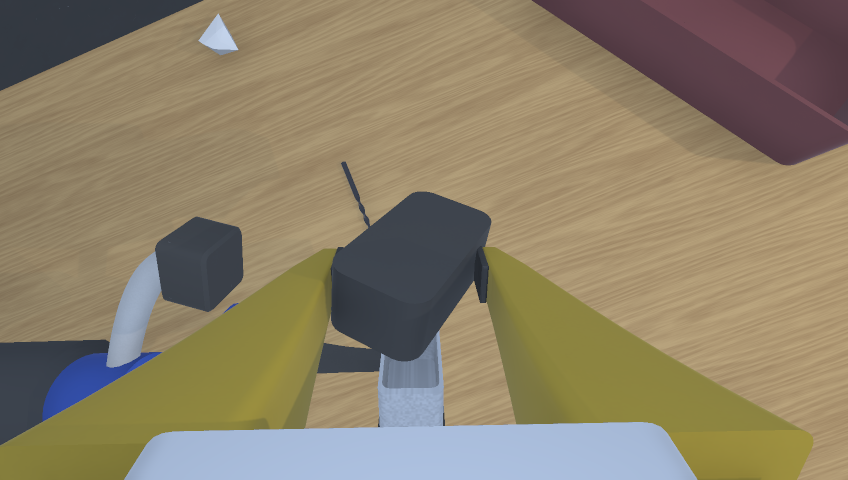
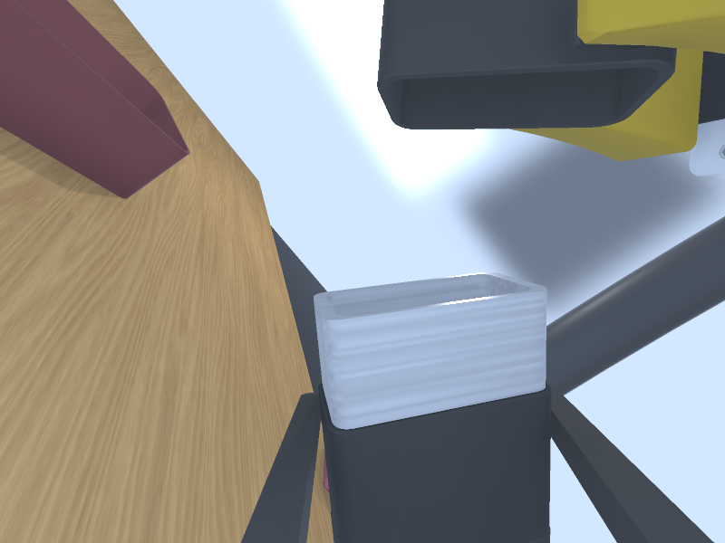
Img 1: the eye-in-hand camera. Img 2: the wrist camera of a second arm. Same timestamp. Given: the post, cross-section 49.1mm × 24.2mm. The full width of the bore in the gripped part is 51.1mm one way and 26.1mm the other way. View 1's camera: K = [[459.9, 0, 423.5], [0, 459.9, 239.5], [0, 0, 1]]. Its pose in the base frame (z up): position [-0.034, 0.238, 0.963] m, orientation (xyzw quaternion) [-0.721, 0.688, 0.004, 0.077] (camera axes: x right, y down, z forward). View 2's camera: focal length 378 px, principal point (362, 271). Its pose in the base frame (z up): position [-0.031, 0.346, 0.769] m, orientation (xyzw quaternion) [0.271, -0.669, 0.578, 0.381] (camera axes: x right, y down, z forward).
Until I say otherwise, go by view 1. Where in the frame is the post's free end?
(411, 350)
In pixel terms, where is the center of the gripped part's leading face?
(411, 292)
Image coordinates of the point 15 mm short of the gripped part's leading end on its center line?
(417, 256)
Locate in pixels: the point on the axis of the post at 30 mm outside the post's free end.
(410, 286)
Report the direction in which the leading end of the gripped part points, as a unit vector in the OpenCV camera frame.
[-0.13, 0.81, 0.57]
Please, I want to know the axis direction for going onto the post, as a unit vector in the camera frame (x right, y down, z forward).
[0.00, 0.91, 0.41]
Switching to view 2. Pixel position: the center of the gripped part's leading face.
(505, 104)
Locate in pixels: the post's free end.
(423, 291)
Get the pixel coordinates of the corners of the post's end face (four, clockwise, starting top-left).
(311, 293), (492, 271), (554, 289), (323, 322)
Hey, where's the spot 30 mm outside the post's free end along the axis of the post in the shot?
(417, 156)
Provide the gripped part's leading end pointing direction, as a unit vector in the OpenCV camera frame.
[-0.08, 1.00, 0.01]
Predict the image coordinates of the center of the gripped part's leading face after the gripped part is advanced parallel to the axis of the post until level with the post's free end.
(507, 279)
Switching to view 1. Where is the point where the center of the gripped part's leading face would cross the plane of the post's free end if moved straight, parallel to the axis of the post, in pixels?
(412, 388)
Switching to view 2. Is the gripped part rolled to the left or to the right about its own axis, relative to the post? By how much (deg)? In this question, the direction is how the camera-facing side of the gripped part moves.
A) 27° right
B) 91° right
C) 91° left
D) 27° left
D
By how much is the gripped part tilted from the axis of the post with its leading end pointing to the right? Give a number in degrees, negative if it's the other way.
-6
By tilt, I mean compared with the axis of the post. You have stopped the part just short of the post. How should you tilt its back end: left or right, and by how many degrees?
Left, 6°
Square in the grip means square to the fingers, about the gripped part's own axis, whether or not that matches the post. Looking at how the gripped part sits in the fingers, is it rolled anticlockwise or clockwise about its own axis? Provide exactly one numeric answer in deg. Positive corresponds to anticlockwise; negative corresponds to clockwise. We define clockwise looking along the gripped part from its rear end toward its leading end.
-29
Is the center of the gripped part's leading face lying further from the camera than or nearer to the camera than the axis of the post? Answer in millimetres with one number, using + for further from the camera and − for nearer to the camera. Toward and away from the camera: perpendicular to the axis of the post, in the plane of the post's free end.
10.7
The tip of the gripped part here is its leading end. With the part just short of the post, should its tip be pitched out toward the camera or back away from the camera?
Back away from the camera
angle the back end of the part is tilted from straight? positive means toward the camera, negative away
-12°
